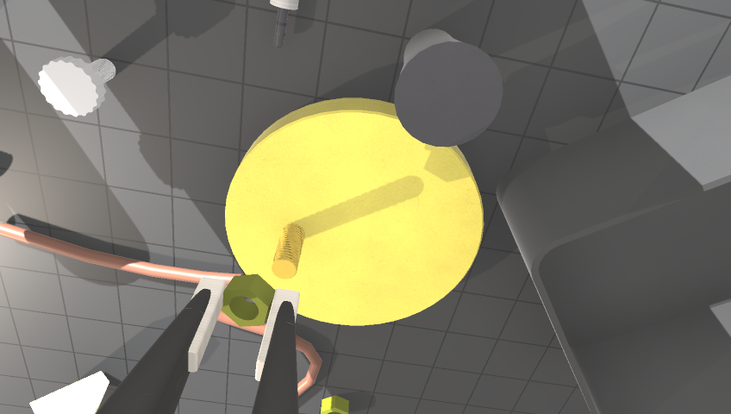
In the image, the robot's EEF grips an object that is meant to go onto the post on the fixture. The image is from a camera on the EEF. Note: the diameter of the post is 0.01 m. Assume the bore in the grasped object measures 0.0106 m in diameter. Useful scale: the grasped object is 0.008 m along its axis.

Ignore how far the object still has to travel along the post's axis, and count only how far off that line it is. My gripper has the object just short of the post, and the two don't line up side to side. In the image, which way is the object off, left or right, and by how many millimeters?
Left, 8.3 mm
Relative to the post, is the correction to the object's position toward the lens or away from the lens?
Toward the lens
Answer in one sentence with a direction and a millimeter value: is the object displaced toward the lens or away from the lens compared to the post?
It is displaced 3.4 mm away from the lens.
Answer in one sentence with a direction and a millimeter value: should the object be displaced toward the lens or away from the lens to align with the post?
It should be displaced 3.4 mm toward the lens.
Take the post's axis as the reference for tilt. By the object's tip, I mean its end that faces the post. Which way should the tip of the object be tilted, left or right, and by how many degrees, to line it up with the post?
Left, 10 degrees
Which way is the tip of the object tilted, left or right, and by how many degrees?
Right, 10 degrees
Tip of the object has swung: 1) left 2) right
2
